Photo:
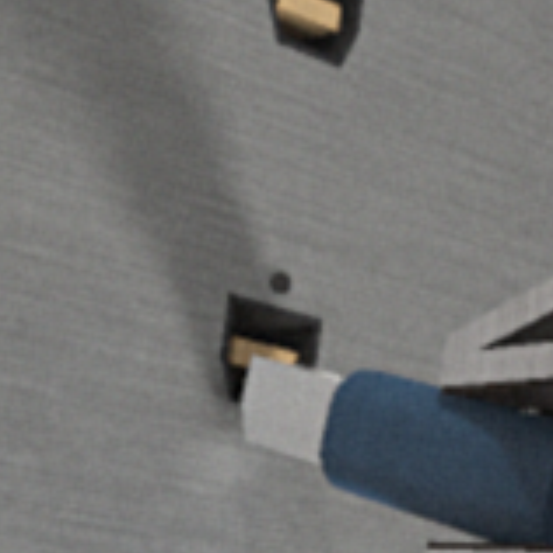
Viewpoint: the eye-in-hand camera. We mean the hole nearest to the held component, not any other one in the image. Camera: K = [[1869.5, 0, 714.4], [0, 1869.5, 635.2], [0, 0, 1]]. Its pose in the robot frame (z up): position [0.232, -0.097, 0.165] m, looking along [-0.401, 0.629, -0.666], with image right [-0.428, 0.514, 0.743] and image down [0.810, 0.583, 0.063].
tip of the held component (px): [277, 403]
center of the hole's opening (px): [269, 357]
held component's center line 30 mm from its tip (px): [518, 479]
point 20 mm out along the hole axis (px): [412, 349]
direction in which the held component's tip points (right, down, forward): [-0.77, -0.27, 0.58]
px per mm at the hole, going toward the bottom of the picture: 11.4
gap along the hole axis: 0.0025 m
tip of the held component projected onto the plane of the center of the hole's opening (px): [261, 403]
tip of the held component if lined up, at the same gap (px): [286, 356]
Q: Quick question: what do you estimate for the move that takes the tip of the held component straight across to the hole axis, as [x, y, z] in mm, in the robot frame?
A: [-3.8, -1.8, 0.0]
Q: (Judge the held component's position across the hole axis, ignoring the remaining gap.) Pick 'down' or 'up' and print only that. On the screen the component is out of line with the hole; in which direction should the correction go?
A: up
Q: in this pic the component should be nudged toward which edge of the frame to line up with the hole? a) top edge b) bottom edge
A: a
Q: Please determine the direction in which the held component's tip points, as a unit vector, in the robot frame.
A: [-0.13, -0.19, -0.97]
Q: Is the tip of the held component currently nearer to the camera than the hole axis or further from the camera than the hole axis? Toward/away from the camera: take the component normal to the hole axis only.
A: nearer
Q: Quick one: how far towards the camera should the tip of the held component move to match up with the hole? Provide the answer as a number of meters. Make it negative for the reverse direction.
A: -0.0013
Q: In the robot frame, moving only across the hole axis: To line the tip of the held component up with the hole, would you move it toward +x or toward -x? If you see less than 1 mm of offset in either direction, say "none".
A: -x
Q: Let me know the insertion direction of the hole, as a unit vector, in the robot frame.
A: [0.00, 0.00, -1.00]
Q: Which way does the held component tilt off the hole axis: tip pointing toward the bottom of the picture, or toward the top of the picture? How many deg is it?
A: up, 12.7°
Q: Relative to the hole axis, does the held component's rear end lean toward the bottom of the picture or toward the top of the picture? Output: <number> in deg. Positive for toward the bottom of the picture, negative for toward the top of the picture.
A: +12.7
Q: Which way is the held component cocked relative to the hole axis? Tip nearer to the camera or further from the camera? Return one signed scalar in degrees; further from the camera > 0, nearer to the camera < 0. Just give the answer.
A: -2.9
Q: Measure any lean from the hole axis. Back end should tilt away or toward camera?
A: toward
